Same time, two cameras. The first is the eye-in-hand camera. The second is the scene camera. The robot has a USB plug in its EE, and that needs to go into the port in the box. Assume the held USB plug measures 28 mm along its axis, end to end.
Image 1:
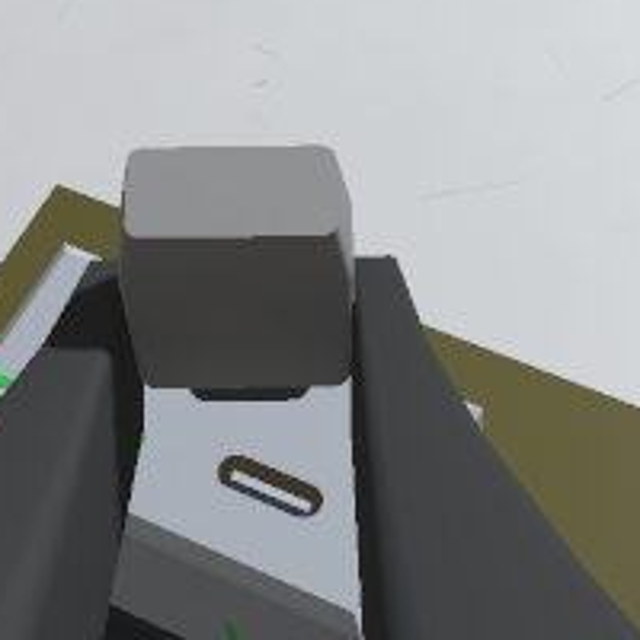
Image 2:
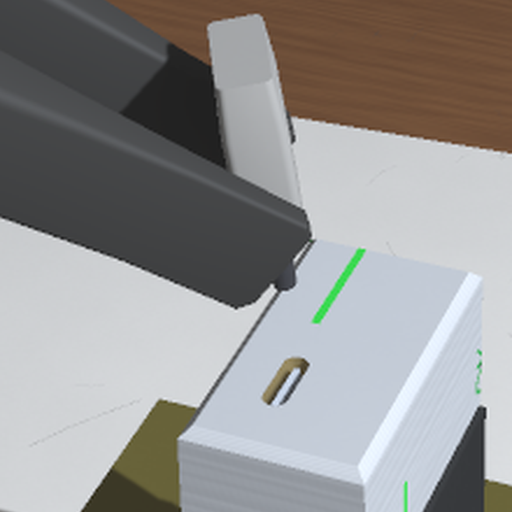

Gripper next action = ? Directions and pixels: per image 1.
Tilt the USB plug's top 3° left and 9° away from the camera, pivoting on its bottom. Roll it 27° clockwise, as seen from its top. Then push it straight in.
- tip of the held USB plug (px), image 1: (249, 385)
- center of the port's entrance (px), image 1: (269, 485)
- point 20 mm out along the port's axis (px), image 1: (239, 348)
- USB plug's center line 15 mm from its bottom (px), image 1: (240, 292)
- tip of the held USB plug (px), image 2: (282, 266)
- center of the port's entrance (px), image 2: (285, 381)
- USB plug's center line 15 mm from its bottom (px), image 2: (260, 154)
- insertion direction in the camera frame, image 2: [0.03, 0.88, 0.47]
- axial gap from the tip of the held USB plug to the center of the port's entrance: 15.1 mm
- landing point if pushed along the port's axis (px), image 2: (285, 382)
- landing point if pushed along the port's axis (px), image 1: (271, 485)
